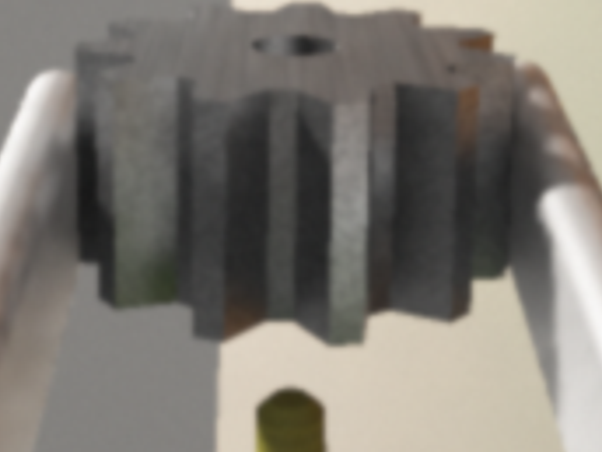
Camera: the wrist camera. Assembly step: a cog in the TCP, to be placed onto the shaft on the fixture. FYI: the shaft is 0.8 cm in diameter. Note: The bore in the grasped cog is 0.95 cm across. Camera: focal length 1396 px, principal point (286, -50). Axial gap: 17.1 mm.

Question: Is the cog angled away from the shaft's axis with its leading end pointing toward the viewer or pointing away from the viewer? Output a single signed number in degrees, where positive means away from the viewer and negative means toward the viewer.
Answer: -1.4
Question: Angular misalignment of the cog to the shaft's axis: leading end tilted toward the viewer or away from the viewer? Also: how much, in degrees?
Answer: 1.4 deg toward
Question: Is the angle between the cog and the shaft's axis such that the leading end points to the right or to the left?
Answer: left
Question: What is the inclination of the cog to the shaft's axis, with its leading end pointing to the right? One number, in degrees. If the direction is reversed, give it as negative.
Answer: -1.7
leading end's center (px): (292, 253)
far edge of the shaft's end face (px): (290, 387)
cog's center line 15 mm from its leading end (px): (294, 122)
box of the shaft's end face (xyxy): [269, 387, 311, 408]
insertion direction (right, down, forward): [0.02, 0.98, 0.19]
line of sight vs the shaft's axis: 61.2 deg
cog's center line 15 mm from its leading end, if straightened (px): (290, 123)
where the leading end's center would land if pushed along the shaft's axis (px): (294, 395)
